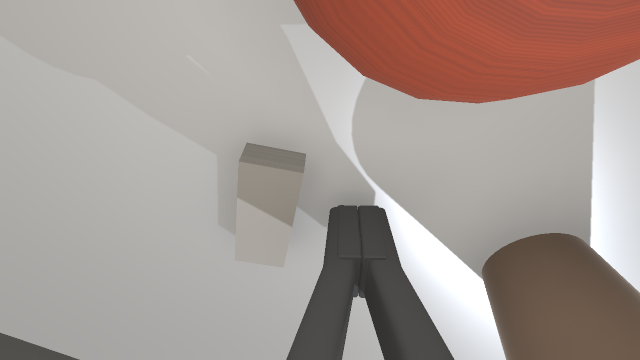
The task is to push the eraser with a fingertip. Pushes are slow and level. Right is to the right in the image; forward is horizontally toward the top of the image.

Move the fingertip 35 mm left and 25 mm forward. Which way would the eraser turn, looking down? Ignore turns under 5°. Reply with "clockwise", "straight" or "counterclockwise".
counterclockwise
